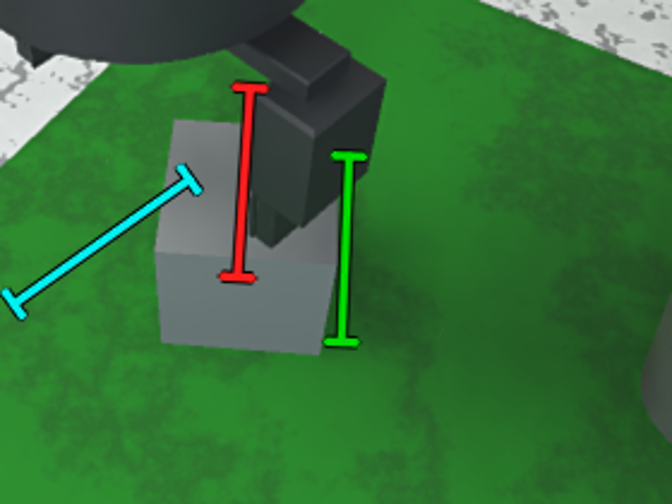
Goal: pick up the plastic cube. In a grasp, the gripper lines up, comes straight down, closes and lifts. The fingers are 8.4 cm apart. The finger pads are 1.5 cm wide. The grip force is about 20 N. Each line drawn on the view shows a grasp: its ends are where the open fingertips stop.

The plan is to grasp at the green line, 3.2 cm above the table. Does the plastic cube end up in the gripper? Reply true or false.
true
